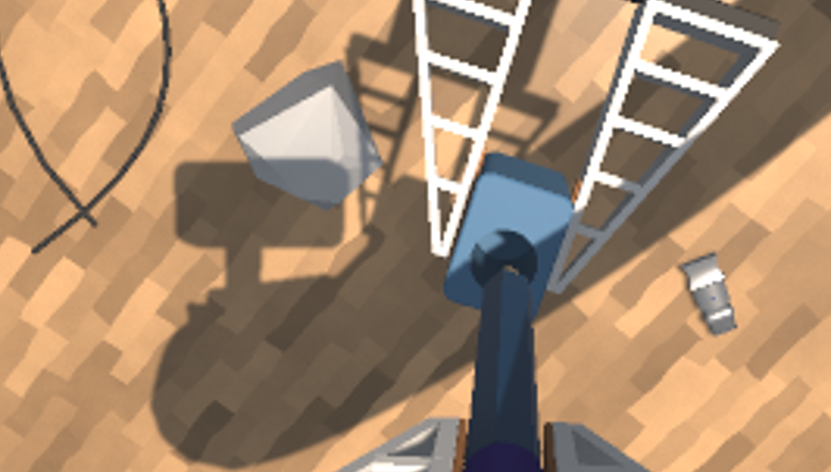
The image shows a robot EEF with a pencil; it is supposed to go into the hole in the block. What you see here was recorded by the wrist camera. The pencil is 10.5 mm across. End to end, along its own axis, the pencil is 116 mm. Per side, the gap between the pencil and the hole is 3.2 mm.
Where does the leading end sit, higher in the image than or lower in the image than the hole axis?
Higher
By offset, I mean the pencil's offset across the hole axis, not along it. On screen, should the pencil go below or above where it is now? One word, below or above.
below
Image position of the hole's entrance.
(503, 262)
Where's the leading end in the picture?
(508, 267)
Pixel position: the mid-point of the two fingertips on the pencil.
(505, 435)
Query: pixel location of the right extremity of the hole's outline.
(537, 263)
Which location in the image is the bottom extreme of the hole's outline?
(503, 295)
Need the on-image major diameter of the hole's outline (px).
68 px
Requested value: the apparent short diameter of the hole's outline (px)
65 px
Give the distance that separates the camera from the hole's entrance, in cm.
25.0 cm
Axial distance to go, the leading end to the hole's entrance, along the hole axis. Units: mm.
Hard to tell when looking along the axis: roughly 4 to 30 mm. A side view would help.
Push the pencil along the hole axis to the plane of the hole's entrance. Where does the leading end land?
(509, 244)
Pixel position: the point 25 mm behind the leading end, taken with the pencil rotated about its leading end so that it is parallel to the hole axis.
(507, 298)
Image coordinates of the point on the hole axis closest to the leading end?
(502, 287)
